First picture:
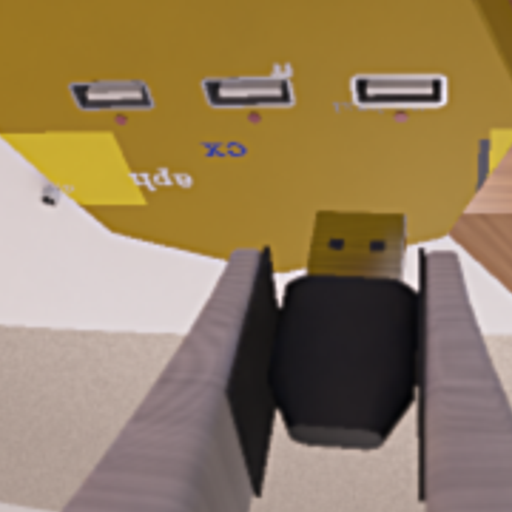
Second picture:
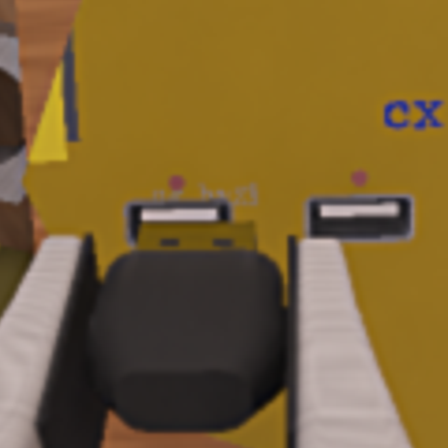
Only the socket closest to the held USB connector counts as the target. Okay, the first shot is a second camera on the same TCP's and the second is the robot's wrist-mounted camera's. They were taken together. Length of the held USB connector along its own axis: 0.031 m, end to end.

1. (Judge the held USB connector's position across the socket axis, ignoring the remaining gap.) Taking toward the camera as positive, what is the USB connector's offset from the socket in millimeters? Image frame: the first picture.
-5.0 mm

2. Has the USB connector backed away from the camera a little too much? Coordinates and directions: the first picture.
Yes

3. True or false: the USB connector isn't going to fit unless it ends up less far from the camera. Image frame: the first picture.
True

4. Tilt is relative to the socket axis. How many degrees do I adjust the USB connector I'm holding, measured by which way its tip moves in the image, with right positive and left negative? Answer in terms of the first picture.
-2°

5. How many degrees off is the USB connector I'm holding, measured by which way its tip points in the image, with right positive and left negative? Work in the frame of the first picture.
2°

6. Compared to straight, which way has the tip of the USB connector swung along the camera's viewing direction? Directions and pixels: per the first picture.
Away from the camera

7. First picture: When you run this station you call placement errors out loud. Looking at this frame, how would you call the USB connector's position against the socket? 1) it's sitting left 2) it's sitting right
1

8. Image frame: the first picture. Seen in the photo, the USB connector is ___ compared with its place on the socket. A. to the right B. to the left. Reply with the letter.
B
